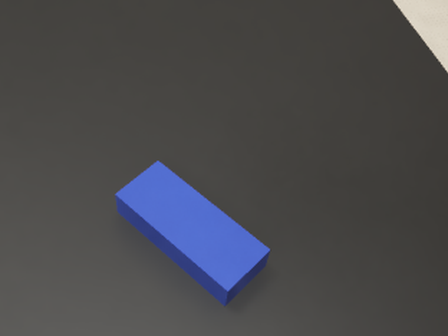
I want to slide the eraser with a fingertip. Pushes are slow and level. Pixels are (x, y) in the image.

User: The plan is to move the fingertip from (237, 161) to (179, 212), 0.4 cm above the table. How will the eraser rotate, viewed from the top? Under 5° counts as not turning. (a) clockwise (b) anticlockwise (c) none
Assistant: b
